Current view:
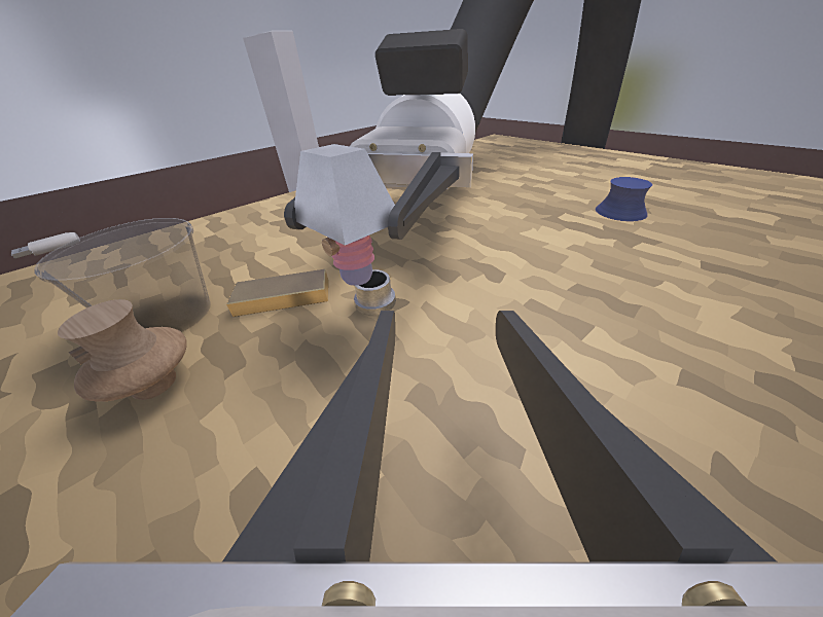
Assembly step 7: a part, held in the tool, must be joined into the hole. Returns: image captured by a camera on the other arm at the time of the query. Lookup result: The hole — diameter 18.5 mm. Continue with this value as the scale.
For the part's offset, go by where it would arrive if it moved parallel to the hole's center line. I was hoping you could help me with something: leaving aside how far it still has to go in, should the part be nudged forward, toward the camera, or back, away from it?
back
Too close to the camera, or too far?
Too close.
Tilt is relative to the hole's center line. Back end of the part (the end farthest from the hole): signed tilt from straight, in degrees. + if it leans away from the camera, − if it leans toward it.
2°
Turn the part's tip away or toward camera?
away
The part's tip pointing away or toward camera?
toward
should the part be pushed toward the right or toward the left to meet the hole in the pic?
toward the right
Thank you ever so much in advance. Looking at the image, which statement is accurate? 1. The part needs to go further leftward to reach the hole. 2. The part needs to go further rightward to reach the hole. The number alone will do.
2
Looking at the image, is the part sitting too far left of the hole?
Yes
